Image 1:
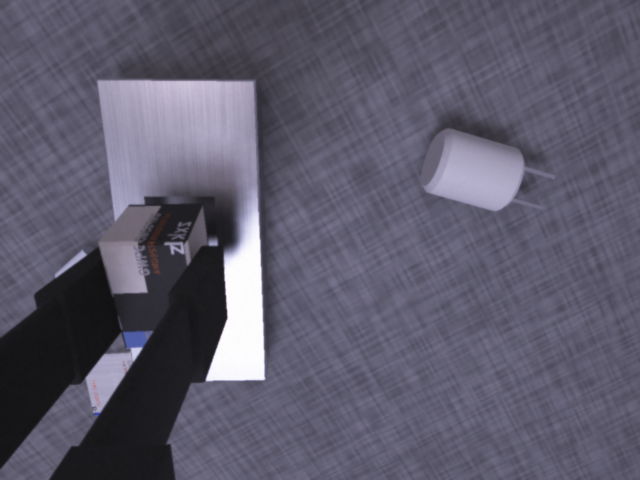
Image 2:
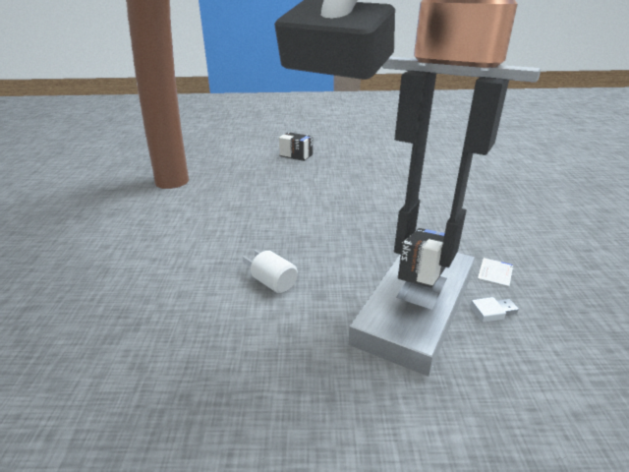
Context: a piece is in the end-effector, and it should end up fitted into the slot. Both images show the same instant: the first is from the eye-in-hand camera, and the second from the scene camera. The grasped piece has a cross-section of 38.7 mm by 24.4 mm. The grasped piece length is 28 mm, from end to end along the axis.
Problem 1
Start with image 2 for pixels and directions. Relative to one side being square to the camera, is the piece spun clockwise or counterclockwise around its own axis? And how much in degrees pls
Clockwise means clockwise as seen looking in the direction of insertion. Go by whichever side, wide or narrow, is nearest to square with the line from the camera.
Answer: Clockwise, 12°
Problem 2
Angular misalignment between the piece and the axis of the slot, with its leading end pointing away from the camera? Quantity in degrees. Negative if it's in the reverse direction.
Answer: -12
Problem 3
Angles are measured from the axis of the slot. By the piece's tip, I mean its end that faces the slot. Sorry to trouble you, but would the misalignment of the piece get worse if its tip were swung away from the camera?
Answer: No
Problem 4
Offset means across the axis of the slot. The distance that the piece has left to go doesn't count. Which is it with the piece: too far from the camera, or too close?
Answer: Too close to the camera, 2.2 mm.
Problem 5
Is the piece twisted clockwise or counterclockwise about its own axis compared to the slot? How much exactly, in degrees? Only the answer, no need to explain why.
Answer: 0°
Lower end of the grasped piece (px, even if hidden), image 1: (175, 252)
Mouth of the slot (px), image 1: (183, 248)
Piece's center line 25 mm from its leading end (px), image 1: (156, 293)
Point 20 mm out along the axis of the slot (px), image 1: (167, 265)
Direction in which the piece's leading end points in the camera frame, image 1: [-0.08, -0.46, 0.89]
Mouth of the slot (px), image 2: (422, 287)
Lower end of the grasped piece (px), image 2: (422, 274)
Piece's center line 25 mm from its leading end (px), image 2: (427, 242)
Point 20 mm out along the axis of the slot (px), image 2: (425, 265)
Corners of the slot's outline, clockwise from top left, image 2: (413, 268), (447, 278), (432, 309), (395, 297)
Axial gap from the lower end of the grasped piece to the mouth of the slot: 13.4 mm
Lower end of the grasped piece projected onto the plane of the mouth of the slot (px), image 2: (419, 289)
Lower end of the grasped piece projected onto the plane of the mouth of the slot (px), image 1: (186, 241)
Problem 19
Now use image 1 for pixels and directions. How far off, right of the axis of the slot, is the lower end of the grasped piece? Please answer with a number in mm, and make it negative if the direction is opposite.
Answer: 1.1
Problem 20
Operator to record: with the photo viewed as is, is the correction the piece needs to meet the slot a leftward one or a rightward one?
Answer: Leftward
